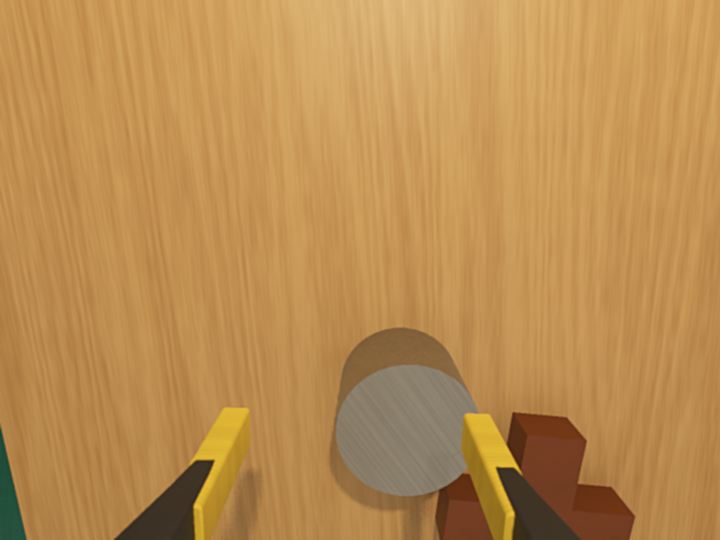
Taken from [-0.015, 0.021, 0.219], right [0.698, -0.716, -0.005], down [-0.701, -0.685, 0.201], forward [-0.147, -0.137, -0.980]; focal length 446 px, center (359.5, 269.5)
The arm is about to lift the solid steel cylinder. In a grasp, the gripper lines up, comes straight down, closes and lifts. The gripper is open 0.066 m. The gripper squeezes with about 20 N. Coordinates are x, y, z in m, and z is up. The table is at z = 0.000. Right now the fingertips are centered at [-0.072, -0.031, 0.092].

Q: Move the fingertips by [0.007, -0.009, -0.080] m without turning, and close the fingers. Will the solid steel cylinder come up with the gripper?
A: No

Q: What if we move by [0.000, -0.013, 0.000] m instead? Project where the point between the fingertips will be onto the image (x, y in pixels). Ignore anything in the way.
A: [385, 455]

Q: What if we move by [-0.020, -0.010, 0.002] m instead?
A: [334, 491]

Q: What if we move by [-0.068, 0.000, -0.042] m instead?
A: [245, 479]

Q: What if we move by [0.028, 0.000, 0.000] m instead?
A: [420, 370]
